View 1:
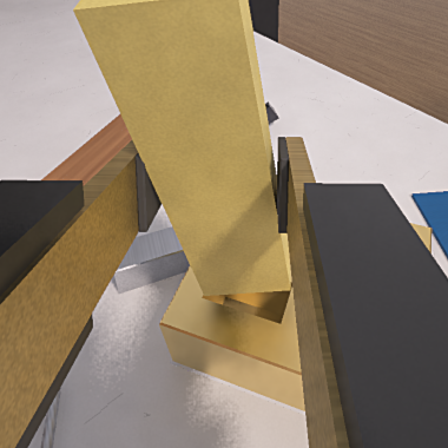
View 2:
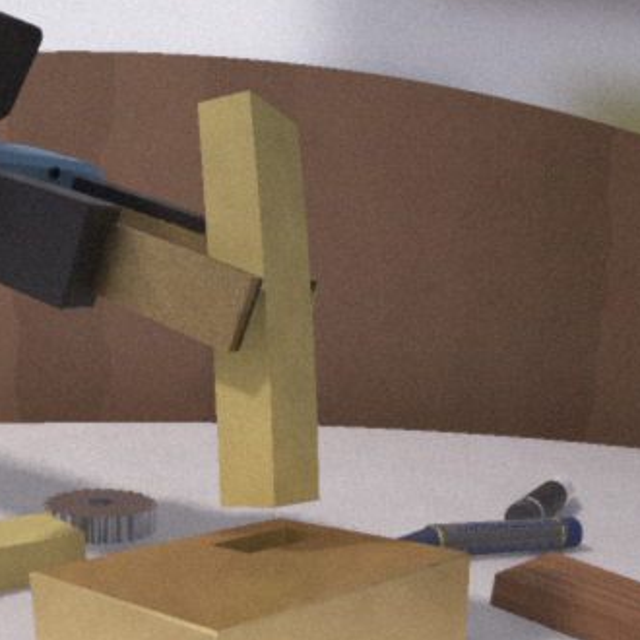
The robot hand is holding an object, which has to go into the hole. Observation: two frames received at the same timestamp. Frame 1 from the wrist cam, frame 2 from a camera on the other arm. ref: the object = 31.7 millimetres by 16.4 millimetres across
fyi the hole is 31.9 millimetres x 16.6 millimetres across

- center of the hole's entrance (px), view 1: [248, 290]
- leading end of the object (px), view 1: [248, 271]
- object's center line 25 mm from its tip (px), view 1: [237, 234]
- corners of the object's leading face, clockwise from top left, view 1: [209, 254], [288, 248], [290, 290], [204, 296]
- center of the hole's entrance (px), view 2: [269, 539]
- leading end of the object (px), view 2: [272, 503]
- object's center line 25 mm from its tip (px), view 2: [269, 415]
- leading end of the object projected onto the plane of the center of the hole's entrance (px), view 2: [272, 540]
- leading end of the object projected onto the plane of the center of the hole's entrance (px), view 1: [249, 286]
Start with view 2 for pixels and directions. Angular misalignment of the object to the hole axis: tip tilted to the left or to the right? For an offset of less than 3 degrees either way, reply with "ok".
ok
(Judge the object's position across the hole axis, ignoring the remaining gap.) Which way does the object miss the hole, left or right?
right
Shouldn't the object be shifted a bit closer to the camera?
No
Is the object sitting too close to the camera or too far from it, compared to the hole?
Too close
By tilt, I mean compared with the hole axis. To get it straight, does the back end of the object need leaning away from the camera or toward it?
Toward the camera
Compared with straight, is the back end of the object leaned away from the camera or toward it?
Away from the camera
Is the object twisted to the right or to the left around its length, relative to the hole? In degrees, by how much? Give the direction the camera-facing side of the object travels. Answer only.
19 degrees right
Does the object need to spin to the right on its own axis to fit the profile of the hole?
no
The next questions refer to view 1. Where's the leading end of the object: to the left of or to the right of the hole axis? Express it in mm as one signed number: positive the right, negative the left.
+0.7
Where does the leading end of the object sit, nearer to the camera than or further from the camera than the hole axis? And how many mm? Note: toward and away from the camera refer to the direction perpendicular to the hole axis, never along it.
1.3 mm further
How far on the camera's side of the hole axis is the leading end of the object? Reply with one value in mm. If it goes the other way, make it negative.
-1.3
